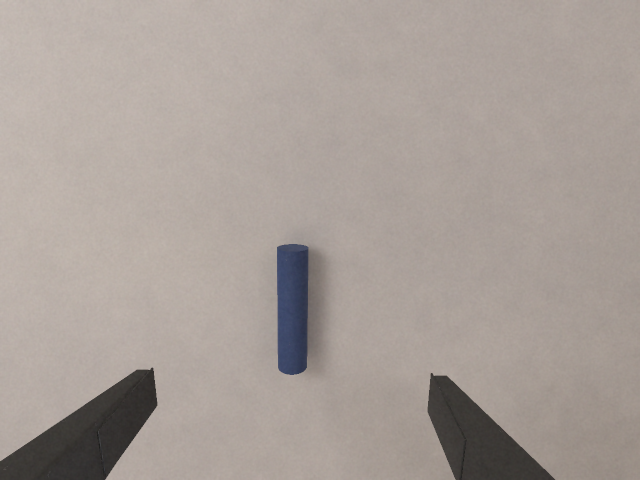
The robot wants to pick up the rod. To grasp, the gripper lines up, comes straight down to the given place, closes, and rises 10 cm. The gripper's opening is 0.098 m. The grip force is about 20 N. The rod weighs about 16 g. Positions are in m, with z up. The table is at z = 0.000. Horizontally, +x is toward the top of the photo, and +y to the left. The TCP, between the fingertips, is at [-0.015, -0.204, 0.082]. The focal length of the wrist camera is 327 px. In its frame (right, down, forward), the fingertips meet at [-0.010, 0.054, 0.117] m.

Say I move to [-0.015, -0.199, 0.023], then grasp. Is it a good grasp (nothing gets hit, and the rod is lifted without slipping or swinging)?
No

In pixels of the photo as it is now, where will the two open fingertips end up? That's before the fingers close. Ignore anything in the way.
[202, 314] and [385, 317]

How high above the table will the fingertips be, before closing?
0.023 m

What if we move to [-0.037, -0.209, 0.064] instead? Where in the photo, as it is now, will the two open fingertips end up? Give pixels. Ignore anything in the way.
[193, 403] and [423, 408]

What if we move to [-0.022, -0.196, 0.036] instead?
[187, 339] and [383, 343]
